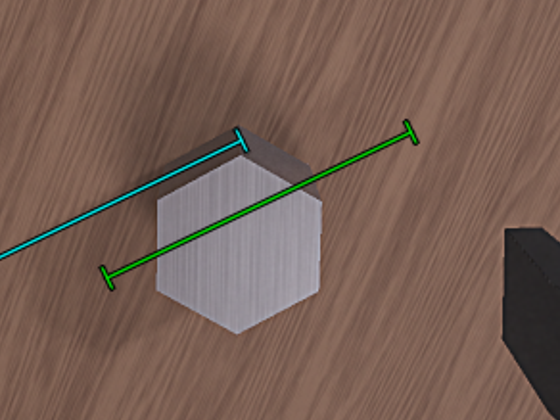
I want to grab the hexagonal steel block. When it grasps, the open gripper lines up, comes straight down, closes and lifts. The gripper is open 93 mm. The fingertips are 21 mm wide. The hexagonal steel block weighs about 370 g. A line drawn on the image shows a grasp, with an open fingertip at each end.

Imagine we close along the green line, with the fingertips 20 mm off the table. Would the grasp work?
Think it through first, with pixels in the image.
Open fingertips: (107, 277) and (410, 132)
Way in: clear.
The fingers overlap it by 8 mm from their tips.
Width at the pads: 49 mm
Once gripped, the pads press on it head-on.
Weight: about 370 g
Center of mass: (237, 224), 4 mm horizontally from the middle of where it's gripped
The pads can hold that.
Answer: Yes
